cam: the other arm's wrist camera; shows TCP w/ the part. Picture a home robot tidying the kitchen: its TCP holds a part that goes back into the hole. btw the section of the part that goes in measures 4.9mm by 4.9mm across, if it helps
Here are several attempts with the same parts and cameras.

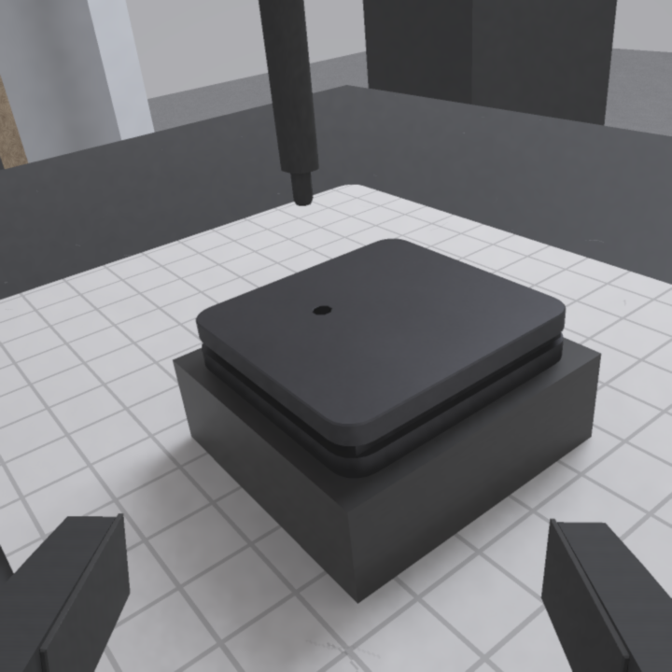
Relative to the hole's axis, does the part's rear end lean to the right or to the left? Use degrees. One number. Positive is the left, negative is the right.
0
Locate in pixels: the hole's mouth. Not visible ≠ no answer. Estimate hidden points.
x=322, y=310

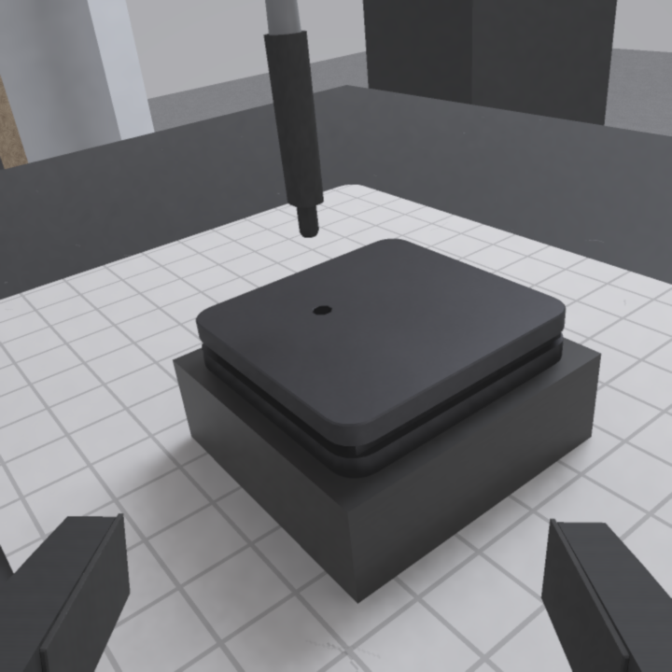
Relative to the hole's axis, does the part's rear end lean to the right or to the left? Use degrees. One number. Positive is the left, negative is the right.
0
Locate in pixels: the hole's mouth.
x=322, y=310
